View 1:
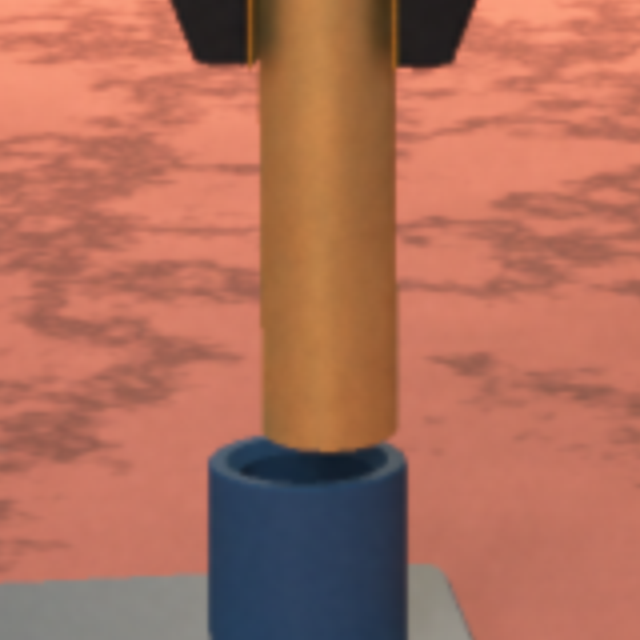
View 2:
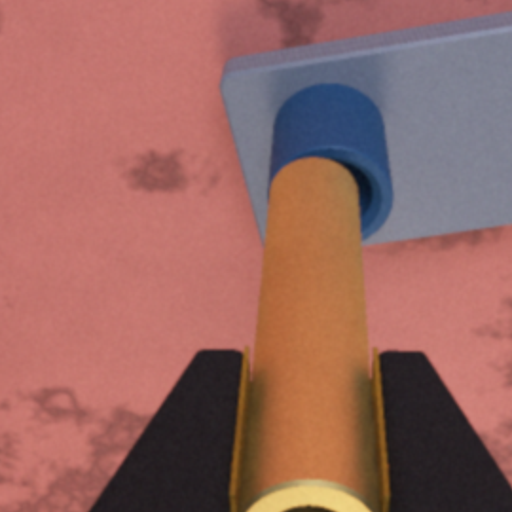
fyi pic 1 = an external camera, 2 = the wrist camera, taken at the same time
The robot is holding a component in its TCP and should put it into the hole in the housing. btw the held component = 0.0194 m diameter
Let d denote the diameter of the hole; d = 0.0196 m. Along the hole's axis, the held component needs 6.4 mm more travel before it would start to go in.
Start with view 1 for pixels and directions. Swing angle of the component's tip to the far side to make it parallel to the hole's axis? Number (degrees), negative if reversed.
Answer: -3

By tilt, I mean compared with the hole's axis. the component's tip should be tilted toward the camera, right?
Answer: yes

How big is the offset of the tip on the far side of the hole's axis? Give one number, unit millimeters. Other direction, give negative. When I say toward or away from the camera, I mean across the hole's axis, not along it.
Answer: -6.1

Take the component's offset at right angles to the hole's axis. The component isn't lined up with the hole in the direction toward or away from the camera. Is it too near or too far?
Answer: Too near
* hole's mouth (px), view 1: (307, 459)
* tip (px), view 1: (329, 428)
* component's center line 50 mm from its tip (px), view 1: (327, 90)
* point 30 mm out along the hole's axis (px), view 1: (305, 257)
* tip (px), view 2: (313, 195)
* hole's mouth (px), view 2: (330, 200)
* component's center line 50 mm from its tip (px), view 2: (311, 363)
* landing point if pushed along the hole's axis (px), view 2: (313, 178)
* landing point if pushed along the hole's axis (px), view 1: (329, 471)

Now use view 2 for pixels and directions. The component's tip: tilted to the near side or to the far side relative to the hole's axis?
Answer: far side
